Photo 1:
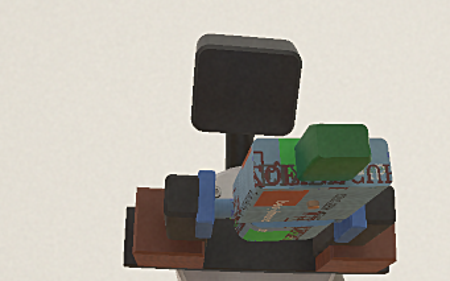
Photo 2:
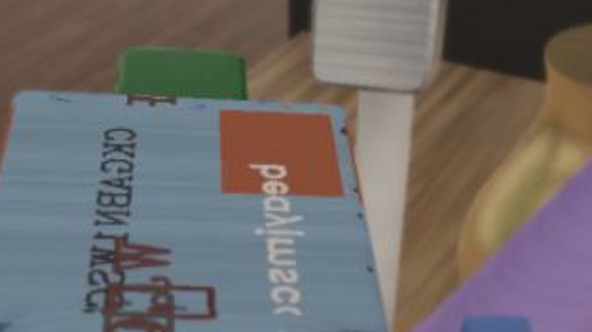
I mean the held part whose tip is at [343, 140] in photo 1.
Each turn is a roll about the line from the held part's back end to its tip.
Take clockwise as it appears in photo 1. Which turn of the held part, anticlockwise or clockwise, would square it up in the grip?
clockwise

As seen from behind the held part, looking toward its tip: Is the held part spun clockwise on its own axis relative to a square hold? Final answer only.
yes

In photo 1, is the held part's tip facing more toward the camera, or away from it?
toward

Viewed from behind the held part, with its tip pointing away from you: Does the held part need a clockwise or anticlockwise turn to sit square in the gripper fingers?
anticlockwise

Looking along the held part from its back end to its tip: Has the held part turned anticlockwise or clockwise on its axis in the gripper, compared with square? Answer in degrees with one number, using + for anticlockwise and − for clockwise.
-5
